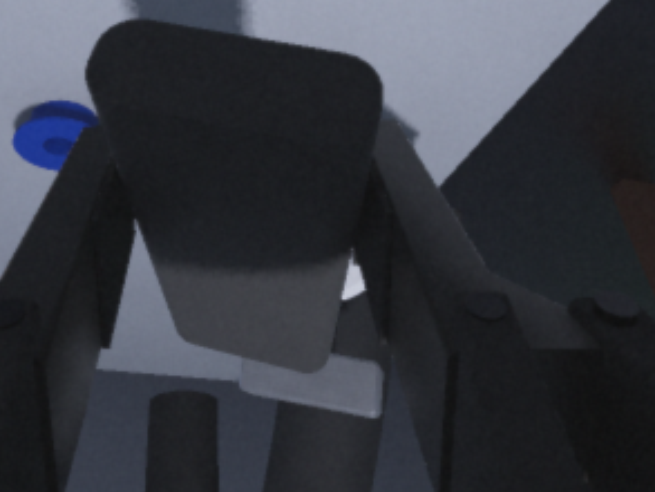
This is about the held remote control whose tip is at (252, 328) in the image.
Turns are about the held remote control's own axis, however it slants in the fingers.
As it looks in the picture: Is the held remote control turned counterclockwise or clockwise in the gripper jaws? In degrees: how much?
Clockwise, 15°
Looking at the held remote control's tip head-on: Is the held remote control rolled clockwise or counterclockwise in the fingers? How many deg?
Counterclockwise, 15°
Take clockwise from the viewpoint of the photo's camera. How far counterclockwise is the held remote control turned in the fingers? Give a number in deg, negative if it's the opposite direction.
-15
